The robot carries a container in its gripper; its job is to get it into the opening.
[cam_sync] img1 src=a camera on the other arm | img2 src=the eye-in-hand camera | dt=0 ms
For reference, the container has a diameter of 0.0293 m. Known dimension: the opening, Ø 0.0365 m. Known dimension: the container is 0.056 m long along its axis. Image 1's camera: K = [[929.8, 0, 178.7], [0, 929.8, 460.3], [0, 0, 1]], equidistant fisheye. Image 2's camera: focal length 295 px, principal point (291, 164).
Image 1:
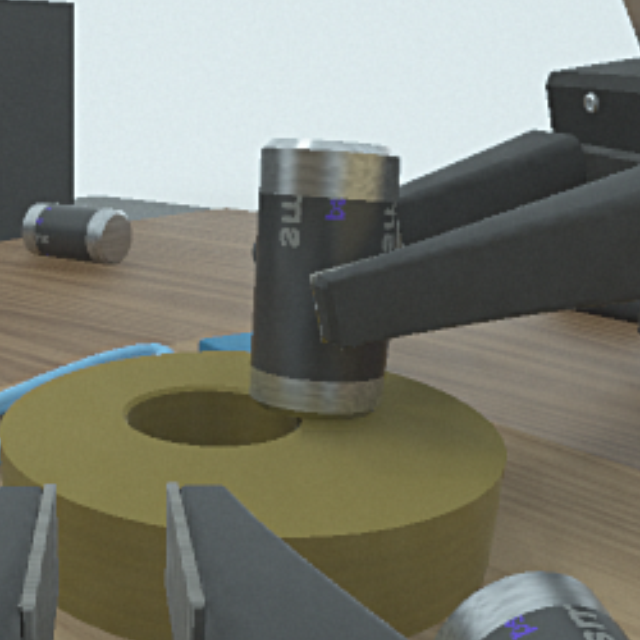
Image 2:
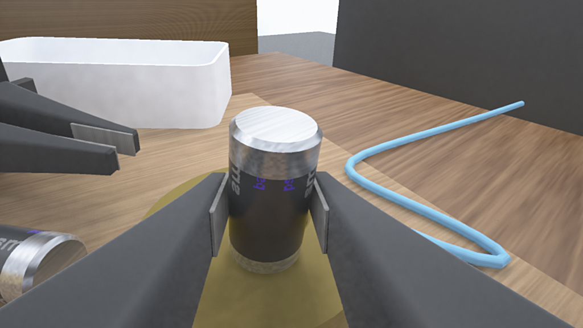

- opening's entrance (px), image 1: (212, 413)
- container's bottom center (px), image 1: (314, 404)
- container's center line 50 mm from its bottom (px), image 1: (329, 173)
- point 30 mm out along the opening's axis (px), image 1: (216, 274)
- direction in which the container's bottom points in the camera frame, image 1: [-0.04, 0.95, 0.31]
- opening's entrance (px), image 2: (270, 212)
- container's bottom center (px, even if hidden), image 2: (265, 246)
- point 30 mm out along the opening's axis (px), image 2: (270, 158)
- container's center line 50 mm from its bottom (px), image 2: (275, 140)
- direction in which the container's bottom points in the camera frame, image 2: [-0.11, 0.83, 0.54]
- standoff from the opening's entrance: 1 mm
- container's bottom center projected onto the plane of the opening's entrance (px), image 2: (265, 248)
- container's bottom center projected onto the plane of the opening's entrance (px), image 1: (314, 410)
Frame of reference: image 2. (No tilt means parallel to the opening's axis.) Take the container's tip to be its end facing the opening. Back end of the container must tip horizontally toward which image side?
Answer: Left
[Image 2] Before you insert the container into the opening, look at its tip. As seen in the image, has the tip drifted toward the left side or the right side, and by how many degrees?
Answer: The left side, 5 degrees
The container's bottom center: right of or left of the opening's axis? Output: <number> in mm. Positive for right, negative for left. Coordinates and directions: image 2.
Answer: -3
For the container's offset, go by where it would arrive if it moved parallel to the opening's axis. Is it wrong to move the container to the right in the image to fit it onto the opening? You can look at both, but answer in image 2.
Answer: No
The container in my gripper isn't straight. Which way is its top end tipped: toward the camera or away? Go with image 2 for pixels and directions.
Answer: Toward the camera.
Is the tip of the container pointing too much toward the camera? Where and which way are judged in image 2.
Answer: No
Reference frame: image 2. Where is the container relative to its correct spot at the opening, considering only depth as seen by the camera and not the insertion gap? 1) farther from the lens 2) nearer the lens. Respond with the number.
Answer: 2
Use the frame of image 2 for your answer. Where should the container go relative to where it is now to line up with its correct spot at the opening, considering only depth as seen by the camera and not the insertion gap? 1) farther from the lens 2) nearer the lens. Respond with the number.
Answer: 1
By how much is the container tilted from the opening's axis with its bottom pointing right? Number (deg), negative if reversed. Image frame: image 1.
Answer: -1
